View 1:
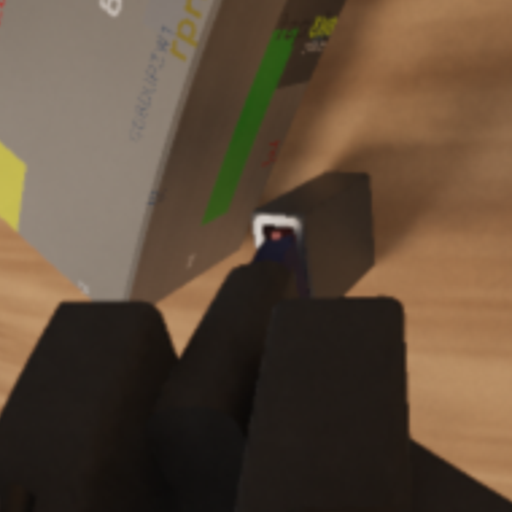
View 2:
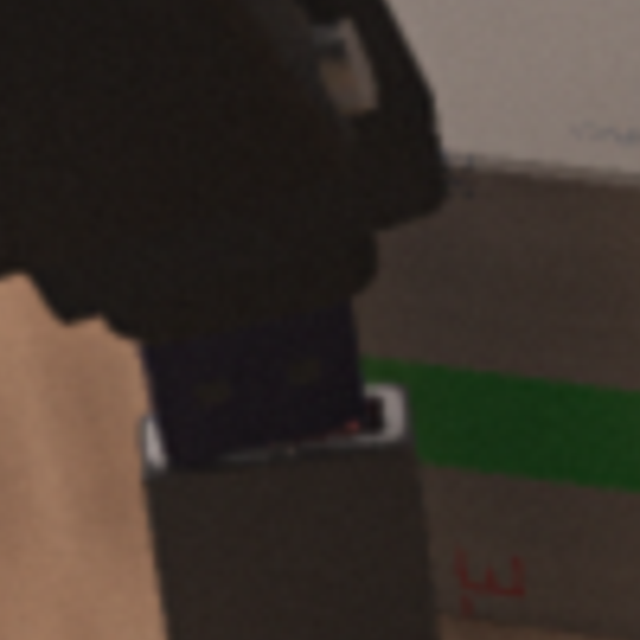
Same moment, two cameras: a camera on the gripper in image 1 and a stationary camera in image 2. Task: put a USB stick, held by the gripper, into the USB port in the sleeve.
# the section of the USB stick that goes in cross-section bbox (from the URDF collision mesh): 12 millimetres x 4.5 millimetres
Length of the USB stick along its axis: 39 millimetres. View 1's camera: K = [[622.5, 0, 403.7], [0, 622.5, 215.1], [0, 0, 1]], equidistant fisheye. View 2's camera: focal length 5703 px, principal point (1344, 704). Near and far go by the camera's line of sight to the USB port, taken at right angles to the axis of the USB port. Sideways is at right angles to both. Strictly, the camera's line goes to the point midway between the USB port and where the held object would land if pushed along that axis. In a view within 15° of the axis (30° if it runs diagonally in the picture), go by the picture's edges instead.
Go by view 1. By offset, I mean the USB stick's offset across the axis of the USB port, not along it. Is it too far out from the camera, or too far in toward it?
Too far in toward the camera, 0.7 mm.
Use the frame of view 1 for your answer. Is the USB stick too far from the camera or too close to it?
Too close to the camera, by 0.7 mm.
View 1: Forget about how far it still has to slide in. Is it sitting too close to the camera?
Yes
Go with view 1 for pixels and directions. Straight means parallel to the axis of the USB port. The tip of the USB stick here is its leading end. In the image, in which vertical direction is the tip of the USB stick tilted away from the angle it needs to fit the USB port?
Up
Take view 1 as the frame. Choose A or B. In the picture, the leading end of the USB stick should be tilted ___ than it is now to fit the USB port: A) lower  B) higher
A
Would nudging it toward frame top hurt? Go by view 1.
No
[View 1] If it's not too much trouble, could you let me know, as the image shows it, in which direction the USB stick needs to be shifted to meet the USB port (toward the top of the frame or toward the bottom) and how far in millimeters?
Toward the top of the frame, 1.5 mm
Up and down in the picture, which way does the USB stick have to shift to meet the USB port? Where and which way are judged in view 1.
Up
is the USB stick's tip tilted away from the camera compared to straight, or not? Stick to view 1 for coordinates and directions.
yes
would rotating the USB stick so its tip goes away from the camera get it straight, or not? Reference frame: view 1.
no
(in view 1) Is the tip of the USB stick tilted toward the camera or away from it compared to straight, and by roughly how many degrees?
Away from the camera, 16°
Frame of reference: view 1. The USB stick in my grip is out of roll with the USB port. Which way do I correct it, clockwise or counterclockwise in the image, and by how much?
Clockwise, by 8°.
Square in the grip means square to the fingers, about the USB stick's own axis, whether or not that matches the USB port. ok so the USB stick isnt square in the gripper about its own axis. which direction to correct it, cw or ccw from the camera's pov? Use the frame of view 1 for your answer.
cw
